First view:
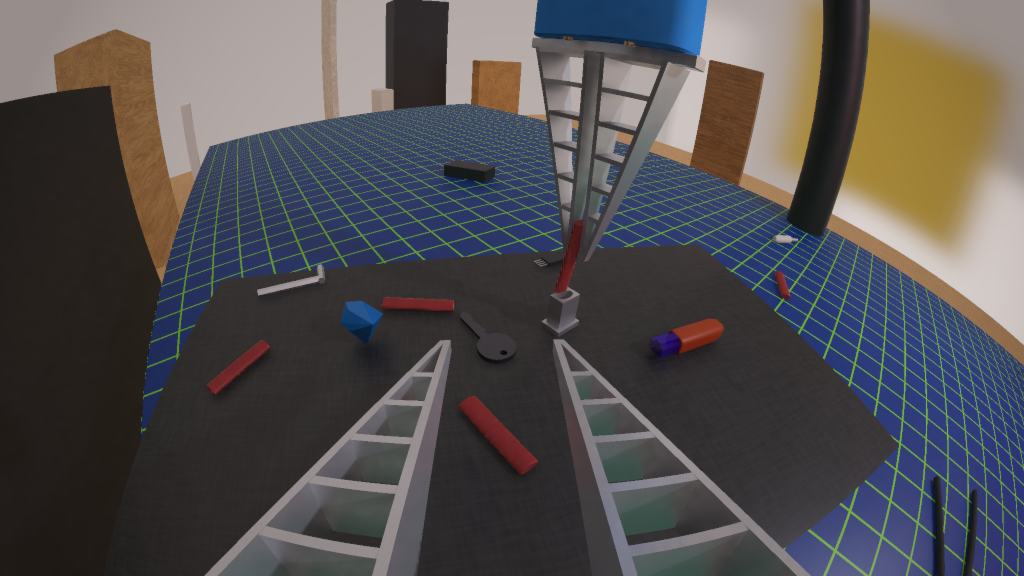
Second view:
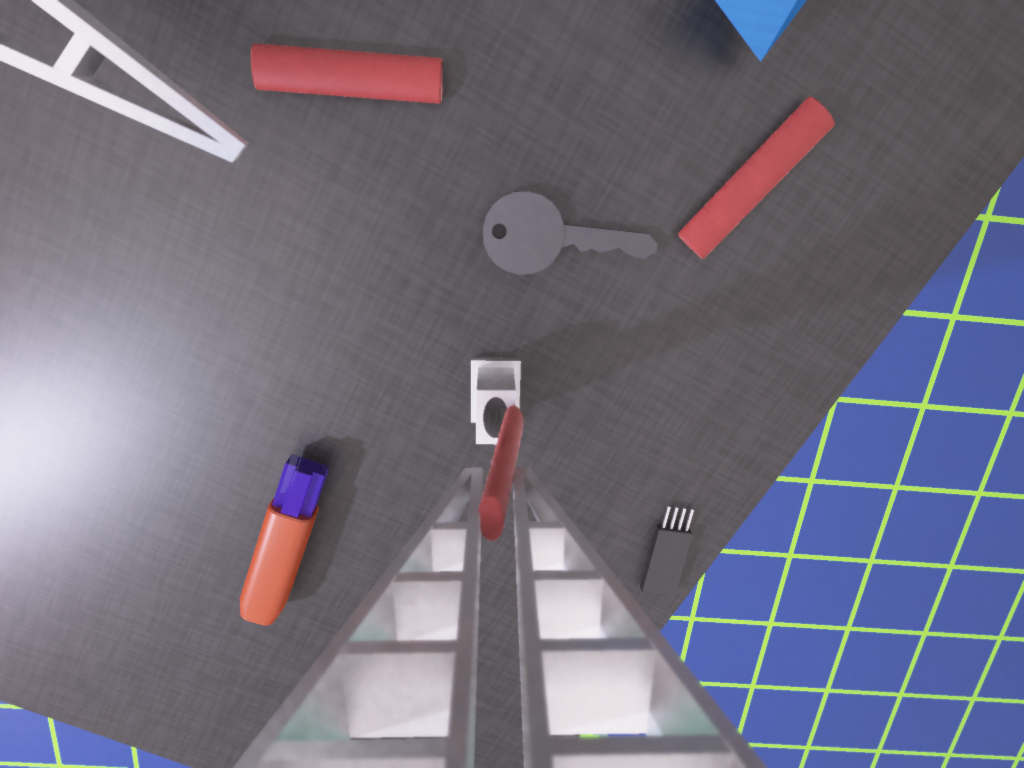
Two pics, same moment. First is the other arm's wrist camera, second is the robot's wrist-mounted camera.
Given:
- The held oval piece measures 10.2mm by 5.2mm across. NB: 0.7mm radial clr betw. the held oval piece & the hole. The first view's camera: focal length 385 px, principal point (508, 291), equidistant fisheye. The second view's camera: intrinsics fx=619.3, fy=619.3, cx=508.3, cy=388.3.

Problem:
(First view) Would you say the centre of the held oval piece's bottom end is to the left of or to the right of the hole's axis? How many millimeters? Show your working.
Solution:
Tip at (560, 289), hole at (565, 294)
Gap along the axis ≈ 0.5 mm
Pushed straight in, it lands at (560, 290)
Its miss has a component of 5.3 px left
Scale that way ≈ 1.71 px/mm
Offset = 5.3 / 1.71 = 3.1 mm
Answer: Left, 3.1 mm
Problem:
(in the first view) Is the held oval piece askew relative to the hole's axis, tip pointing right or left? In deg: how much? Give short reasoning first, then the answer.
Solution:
Tip at (560, 289)
30 mm back along its center line: (574, 246)
If it were straight, that would be at (567, 244)
The difference has a component of 6.6 px right
At about 1.83 px/mm, that's 6.6 / 1.83 = 3.6 mm
Its tail end leans asin(3.6 / 30) = 7° that way, so its tip points left
Answer: Left, 7°
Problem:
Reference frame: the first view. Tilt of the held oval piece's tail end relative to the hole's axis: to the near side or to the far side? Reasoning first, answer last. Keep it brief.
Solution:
If it were straight, the held oval piece would be seen about 57° from end-on
It's seen about 55° from end-on
Its tail end leans 57 - 55 = 2° to the near side, so its tip points to the far side
Answer: Near side
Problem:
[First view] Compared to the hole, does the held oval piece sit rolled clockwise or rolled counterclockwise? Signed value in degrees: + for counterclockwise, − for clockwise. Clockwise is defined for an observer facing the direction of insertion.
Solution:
1
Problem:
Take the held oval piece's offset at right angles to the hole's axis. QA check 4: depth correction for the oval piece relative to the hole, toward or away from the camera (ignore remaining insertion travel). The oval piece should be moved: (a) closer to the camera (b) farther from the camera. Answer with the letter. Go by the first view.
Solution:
a
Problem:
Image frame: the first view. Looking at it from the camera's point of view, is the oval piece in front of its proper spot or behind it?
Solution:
behind
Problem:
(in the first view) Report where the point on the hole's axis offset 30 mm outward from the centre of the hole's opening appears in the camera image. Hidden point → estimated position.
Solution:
(572, 248)
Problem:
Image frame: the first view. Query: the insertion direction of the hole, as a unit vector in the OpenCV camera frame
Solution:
[-0.06, 0.83, 0.56]
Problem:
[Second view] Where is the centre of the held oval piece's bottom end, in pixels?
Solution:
(513, 422)
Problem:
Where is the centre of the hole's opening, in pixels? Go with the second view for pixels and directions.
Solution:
(495, 417)
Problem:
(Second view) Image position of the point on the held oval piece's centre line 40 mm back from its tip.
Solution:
(494, 504)
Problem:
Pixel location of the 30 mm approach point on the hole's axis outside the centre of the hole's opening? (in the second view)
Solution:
(495, 470)
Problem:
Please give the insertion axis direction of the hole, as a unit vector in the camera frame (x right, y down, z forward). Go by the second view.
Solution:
[-0.02, -0.33, 0.94]
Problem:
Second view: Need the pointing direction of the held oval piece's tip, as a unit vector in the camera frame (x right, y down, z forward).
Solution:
[0.10, -0.36, 0.93]
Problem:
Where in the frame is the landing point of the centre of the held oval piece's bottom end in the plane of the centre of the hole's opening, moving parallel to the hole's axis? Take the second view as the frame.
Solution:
(513, 421)
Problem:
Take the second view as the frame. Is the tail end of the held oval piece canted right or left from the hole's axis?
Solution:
Left
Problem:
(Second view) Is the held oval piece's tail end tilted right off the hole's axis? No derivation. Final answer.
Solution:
No
